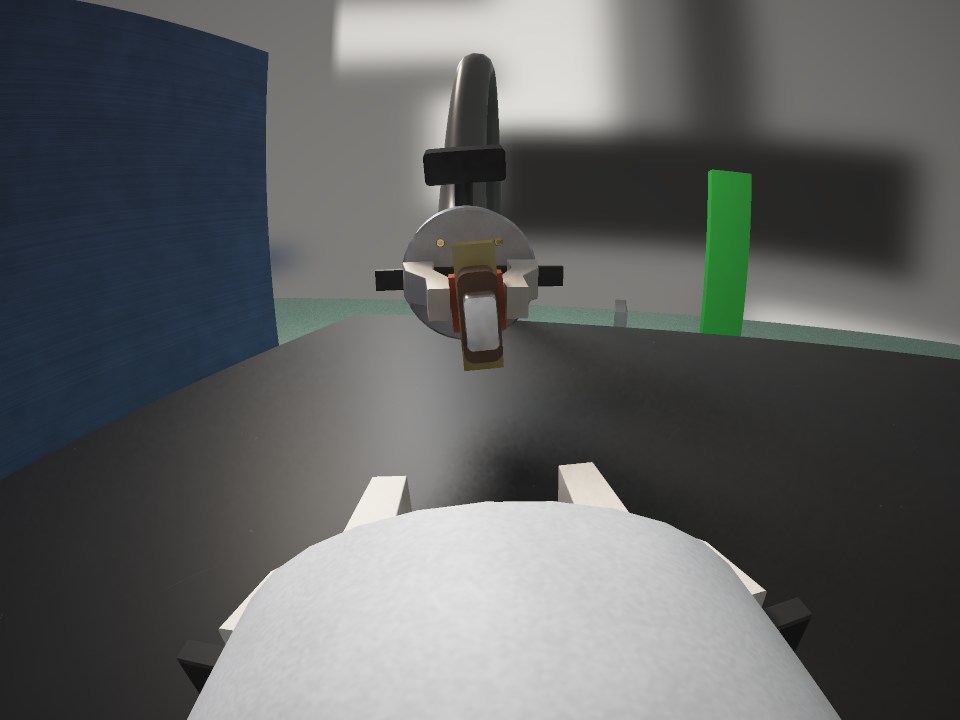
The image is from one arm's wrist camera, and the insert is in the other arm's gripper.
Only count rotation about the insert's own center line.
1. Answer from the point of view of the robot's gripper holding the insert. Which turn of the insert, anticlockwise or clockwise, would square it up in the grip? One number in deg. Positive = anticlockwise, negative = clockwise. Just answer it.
4
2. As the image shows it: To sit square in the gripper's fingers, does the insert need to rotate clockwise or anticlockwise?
Clockwise
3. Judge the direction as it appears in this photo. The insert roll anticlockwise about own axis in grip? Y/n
Yes
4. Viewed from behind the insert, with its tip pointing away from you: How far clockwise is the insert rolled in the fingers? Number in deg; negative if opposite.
4
